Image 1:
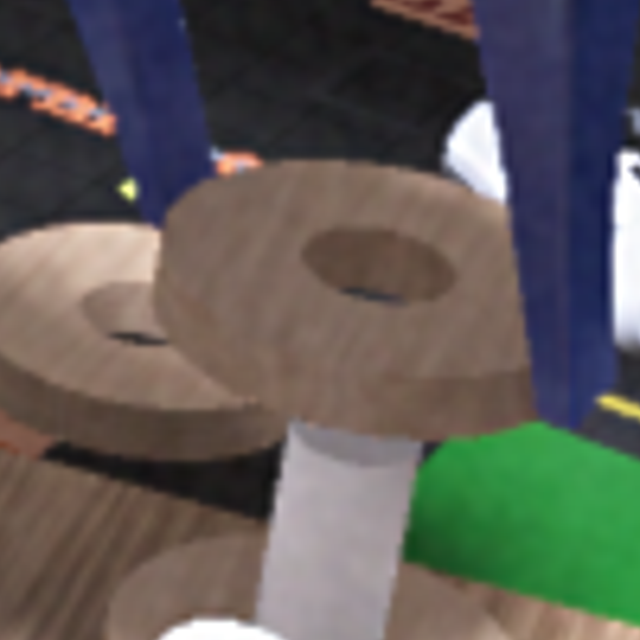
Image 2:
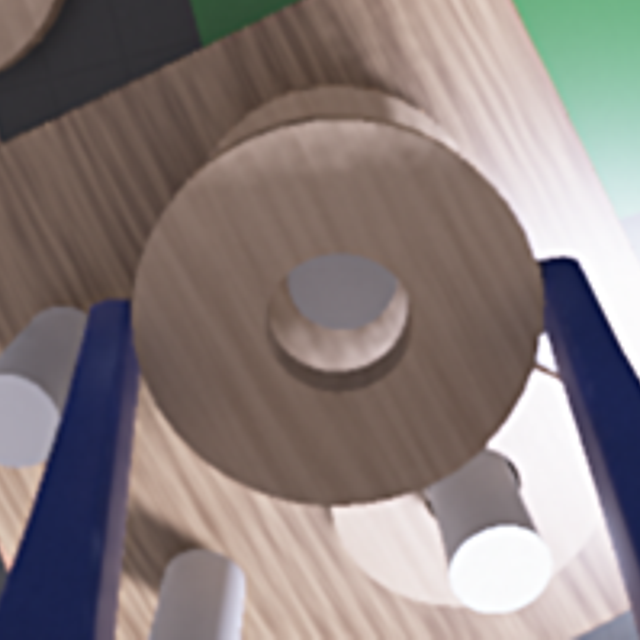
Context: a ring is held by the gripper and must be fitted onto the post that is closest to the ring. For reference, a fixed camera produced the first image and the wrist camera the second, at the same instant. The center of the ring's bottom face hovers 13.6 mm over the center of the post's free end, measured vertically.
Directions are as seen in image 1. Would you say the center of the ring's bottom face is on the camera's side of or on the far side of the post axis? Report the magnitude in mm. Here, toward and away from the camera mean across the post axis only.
1 mm to the far side
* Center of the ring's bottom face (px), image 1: (367, 327)
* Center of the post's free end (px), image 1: (356, 431)
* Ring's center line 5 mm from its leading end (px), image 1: (374, 289)
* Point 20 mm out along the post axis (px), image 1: (384, 281)
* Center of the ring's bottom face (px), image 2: (337, 306)
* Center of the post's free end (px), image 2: (342, 278)
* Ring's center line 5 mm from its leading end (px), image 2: (338, 316)
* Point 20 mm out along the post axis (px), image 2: (348, 318)
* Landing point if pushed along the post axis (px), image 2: (334, 280)
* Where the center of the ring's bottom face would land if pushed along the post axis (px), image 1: (348, 427)
